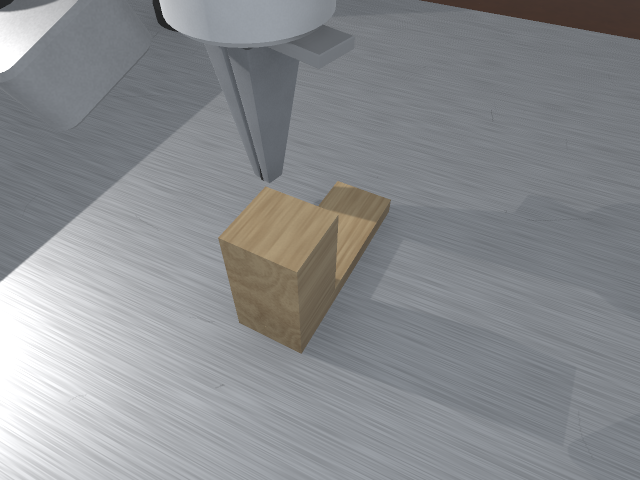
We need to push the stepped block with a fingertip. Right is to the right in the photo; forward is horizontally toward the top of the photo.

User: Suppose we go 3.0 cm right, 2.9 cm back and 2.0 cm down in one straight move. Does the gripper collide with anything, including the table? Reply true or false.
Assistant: true
